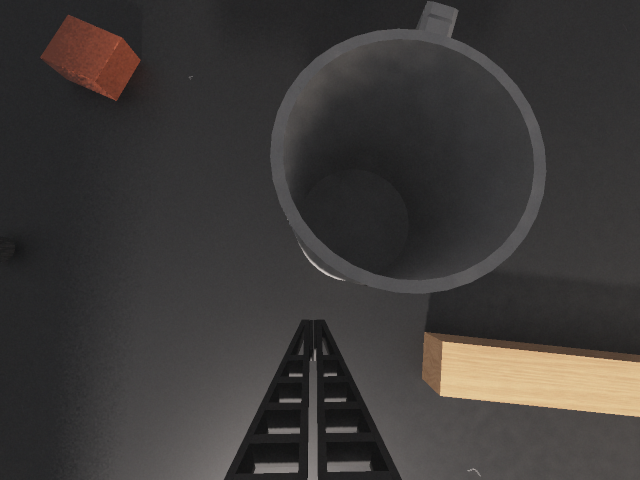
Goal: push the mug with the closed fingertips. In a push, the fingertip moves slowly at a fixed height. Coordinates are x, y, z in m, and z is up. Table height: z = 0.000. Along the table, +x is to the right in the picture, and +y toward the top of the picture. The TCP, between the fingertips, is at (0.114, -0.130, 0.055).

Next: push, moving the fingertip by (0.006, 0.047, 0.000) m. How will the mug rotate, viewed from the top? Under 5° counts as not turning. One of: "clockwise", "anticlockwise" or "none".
clockwise
